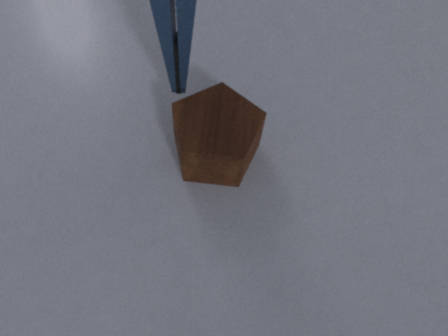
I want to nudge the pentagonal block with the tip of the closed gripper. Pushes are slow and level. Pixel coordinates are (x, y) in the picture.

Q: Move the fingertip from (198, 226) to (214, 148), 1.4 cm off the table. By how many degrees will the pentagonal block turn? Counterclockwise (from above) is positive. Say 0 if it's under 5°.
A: 0
